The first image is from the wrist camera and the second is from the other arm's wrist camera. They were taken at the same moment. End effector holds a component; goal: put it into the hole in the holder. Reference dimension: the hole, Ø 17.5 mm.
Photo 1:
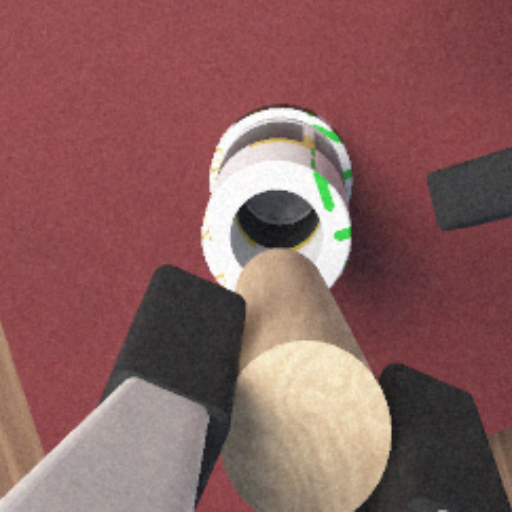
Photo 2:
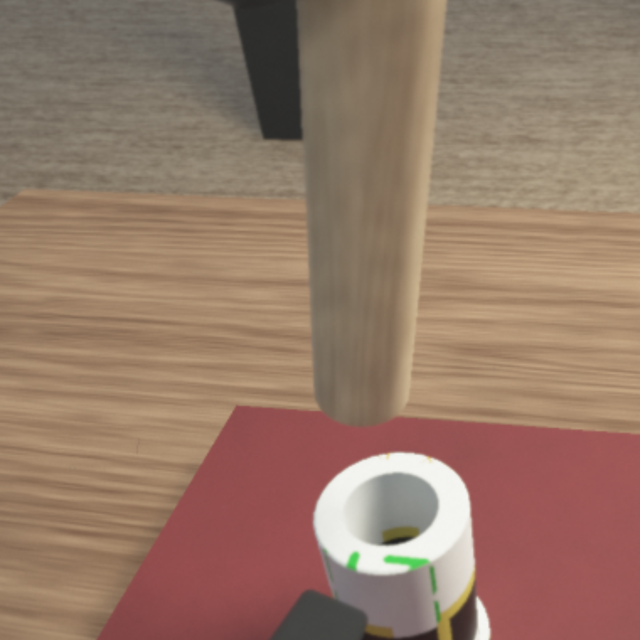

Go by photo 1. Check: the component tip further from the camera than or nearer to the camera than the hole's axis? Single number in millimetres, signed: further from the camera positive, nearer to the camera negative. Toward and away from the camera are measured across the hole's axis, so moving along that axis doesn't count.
0.5
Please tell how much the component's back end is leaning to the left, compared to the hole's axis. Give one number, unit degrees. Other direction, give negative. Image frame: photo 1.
-2
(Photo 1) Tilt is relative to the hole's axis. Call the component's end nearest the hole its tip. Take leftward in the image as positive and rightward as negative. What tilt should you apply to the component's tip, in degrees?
-2°
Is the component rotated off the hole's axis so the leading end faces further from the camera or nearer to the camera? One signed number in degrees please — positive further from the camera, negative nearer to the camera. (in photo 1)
13
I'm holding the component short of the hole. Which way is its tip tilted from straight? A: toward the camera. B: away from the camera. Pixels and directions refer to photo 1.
B
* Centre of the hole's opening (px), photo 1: (276, 236)
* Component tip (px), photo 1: (280, 296)
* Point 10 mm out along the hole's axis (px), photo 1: (275, 254)
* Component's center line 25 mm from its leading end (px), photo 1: (285, 323)
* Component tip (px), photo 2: (362, 389)
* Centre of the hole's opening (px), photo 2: (391, 507)
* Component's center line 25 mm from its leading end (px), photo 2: (365, 266)
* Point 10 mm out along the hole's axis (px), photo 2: (384, 468)
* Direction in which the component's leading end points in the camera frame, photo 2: [-0.12, 0.69, 0.72]
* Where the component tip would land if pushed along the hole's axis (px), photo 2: (384, 511)
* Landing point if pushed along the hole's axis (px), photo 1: (283, 239)
